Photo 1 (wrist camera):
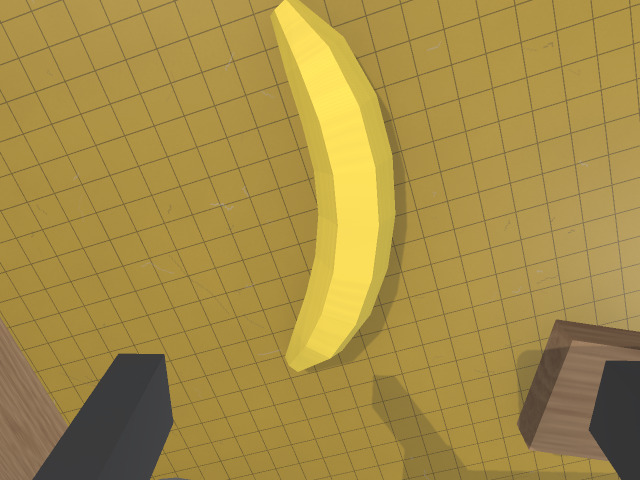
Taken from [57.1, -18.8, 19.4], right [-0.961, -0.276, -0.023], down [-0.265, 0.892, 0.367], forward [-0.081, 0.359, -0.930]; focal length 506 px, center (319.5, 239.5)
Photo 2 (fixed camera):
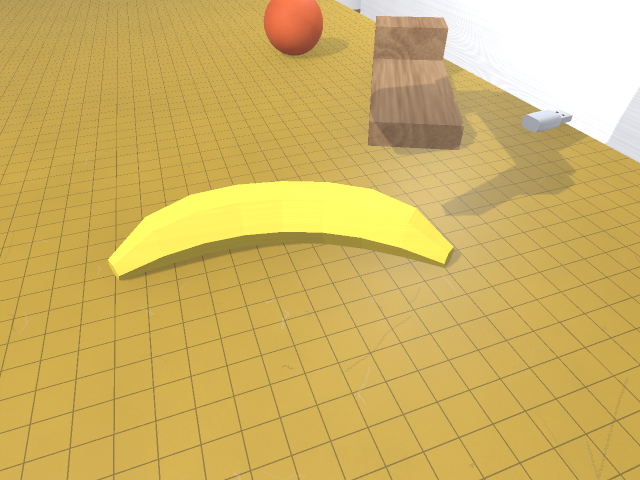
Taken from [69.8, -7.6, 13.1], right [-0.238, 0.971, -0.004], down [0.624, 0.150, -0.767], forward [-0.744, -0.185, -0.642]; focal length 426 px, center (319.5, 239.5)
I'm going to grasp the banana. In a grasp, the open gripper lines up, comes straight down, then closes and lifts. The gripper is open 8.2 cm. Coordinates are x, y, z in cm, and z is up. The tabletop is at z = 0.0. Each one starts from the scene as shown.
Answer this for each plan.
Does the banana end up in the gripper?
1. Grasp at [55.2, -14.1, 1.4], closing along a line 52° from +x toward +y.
No
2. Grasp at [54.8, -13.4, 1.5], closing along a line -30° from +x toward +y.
No
